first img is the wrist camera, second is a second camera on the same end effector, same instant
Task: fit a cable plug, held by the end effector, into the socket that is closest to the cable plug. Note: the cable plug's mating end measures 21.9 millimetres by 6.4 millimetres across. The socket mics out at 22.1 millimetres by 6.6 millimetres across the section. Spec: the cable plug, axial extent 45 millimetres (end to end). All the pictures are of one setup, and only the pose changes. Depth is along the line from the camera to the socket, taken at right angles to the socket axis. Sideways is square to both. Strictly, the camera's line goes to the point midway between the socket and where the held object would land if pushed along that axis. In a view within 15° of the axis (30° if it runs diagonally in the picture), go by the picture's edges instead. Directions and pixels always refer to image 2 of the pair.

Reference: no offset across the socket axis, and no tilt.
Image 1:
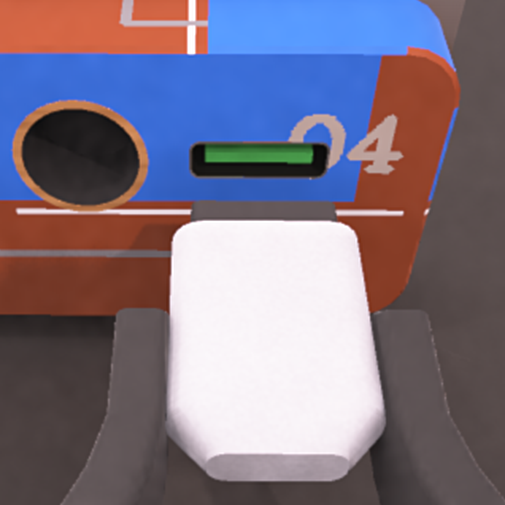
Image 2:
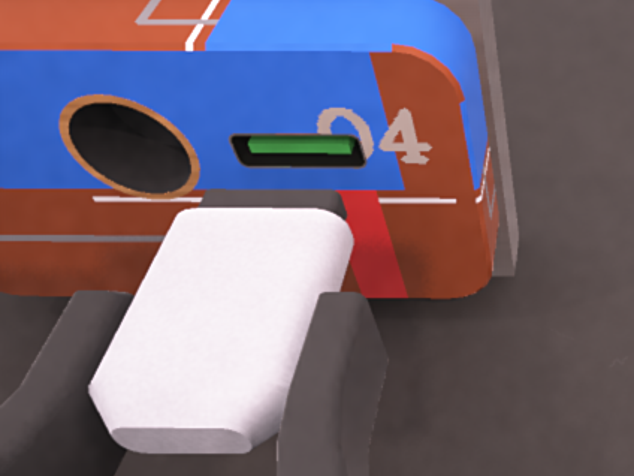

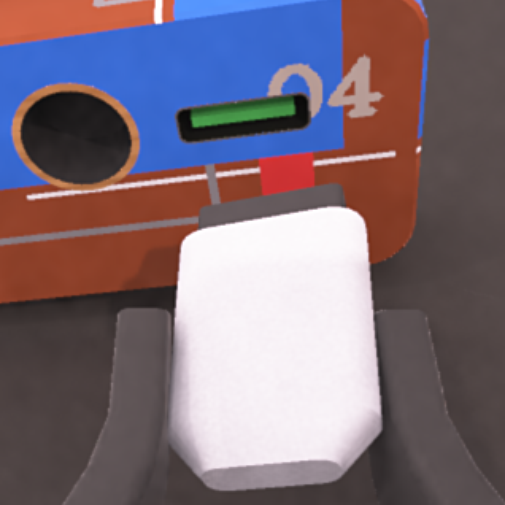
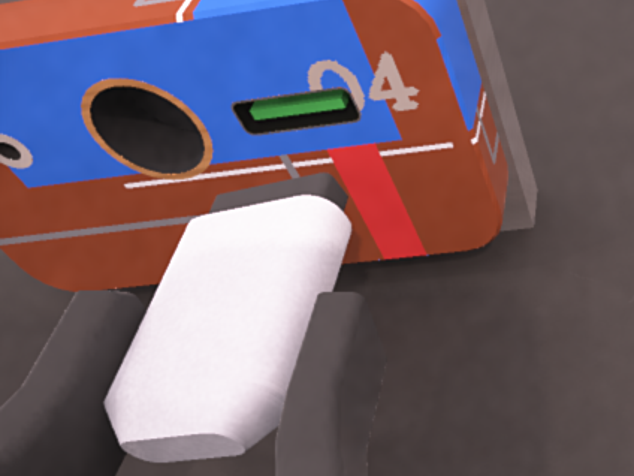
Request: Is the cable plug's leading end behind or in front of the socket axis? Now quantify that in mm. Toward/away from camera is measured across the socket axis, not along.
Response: 2.4 mm in front
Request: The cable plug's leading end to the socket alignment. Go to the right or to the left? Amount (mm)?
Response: 3.0 mm left
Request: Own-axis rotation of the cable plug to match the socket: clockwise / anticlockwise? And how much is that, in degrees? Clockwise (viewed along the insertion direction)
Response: 8 degrees clockwise
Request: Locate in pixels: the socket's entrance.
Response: (296, 112)

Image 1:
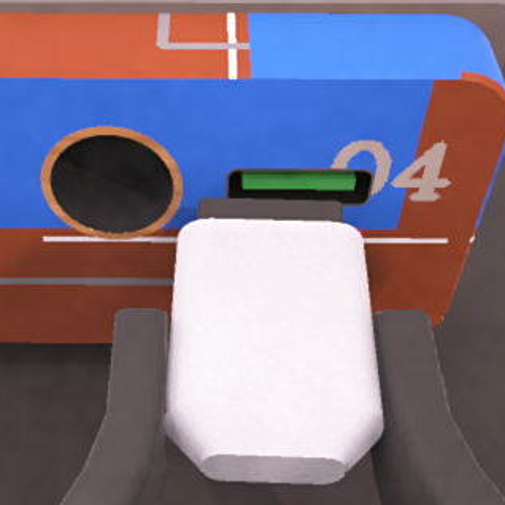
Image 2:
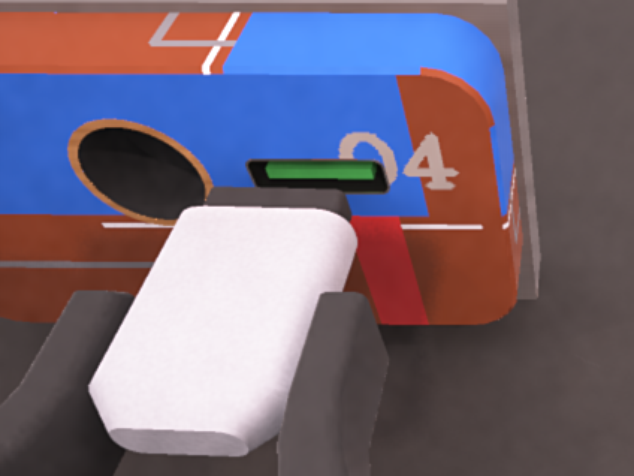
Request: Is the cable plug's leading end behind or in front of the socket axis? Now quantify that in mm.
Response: 3.3 mm behind
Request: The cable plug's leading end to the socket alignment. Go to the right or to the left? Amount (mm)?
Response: 3.7 mm right
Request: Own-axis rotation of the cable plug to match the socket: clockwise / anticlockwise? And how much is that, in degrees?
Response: 0 degrees
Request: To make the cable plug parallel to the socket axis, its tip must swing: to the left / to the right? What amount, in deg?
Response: 1 degree left
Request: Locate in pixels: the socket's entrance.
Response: (318, 176)
